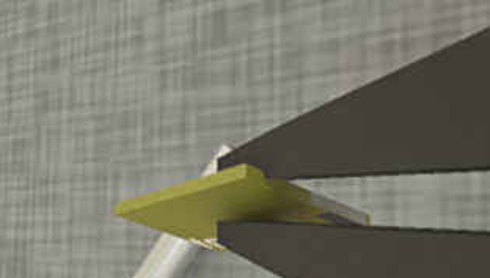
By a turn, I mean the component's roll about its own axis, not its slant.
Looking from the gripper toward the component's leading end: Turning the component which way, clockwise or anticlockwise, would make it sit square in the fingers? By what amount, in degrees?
18° anticlockwise
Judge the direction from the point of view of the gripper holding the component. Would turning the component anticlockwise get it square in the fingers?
Yes
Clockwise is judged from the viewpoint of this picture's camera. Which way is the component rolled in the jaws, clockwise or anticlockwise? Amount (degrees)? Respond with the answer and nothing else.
18° clockwise
